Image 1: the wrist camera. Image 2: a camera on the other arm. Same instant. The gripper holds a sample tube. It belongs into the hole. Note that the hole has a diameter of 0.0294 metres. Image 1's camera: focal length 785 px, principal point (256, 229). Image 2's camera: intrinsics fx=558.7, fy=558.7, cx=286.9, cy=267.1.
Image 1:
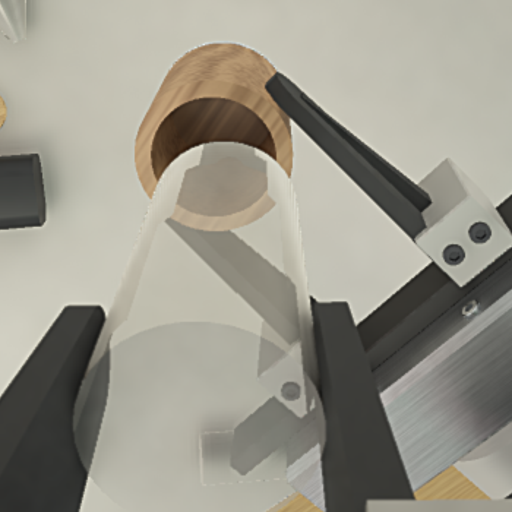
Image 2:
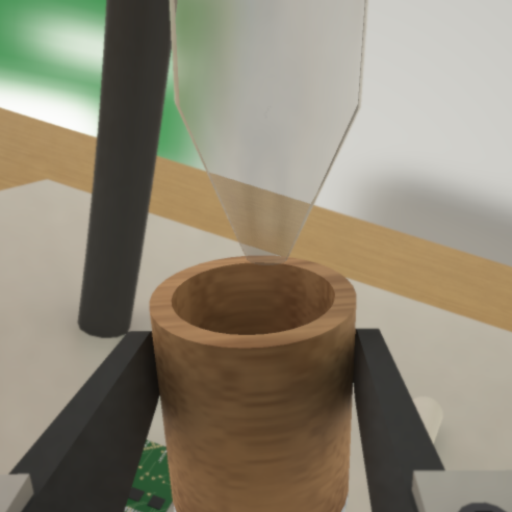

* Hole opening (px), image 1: (213, 158)
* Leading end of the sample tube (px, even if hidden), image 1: (229, 171)
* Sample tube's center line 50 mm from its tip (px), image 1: (219, 264)
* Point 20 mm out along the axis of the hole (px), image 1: (207, 189)
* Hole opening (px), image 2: (253, 293)
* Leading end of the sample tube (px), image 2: (266, 257)
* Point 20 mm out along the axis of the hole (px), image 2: (249, 186)
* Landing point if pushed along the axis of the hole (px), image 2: (268, 301)
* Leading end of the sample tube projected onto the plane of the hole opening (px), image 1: (231, 159)
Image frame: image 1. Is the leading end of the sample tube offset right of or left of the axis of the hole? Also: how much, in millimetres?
Right, 4.1 mm
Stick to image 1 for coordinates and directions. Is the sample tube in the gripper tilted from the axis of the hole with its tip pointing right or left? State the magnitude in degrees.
0°
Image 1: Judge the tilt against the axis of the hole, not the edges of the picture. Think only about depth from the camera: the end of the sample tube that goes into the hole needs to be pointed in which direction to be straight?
Toward the camera
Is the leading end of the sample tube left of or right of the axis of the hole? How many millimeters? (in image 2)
Right, 2.5 mm
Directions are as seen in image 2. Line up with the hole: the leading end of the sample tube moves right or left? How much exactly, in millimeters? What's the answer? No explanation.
Left, 2.5 mm
